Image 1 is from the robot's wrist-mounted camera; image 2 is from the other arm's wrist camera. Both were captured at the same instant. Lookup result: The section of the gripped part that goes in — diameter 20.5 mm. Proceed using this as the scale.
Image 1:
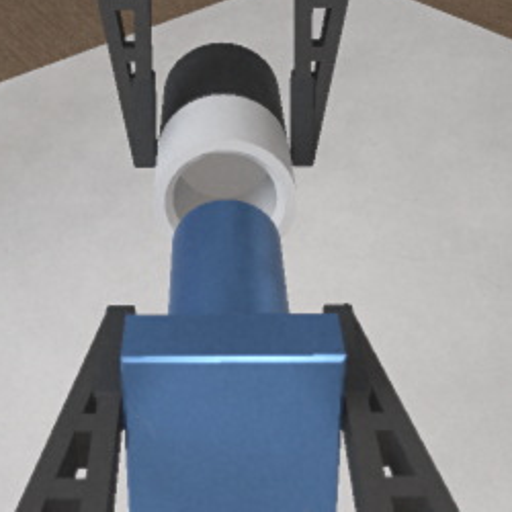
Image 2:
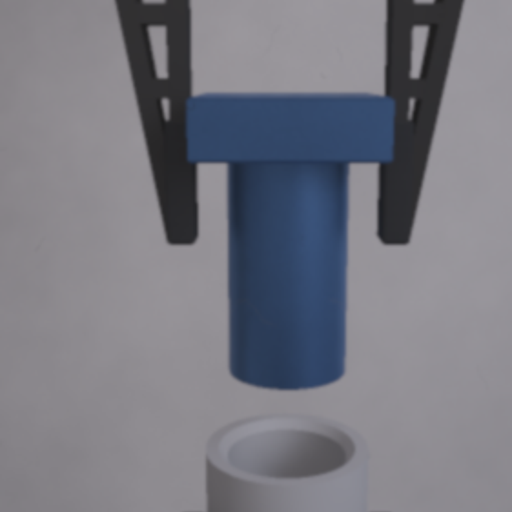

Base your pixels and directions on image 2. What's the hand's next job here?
It's lined up and straight, so push it straight in.
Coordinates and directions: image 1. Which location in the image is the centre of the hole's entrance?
(224, 203)
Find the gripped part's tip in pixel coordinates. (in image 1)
(226, 246)
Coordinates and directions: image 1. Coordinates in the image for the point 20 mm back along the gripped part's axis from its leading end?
(228, 316)
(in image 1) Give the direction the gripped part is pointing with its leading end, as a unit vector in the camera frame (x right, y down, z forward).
[0.00, -0.36, 0.93]
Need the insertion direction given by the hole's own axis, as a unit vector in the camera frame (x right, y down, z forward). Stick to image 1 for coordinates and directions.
[0.00, -0.36, 0.93]
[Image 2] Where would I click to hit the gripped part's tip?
(287, 368)
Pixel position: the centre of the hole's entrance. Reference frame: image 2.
(286, 446)
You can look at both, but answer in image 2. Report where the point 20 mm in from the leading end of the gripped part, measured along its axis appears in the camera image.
(287, 257)
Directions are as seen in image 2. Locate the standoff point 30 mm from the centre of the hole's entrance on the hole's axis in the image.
(287, 284)
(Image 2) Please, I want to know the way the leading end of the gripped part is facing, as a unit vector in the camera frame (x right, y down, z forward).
[0.00, 0.98, 0.21]
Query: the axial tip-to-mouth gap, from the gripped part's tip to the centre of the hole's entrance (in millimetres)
14.7
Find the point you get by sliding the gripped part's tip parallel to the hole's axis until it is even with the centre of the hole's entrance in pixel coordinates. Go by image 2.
(286, 446)
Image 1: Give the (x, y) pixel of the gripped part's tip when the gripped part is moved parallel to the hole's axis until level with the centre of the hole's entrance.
(224, 203)
